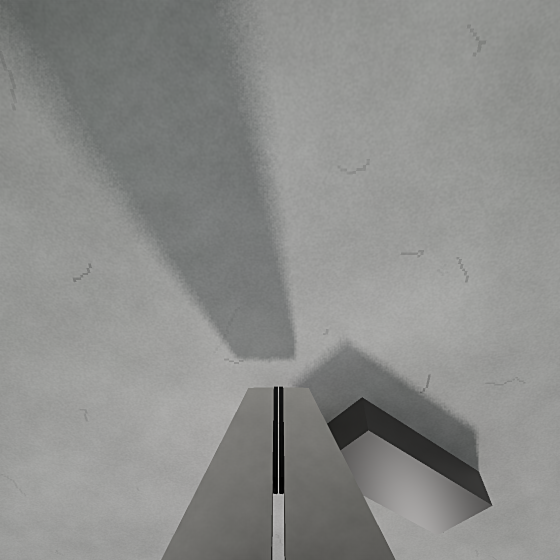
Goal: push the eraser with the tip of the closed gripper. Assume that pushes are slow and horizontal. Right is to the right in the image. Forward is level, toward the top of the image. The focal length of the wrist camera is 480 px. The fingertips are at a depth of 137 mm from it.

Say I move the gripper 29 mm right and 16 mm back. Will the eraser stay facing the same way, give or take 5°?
No
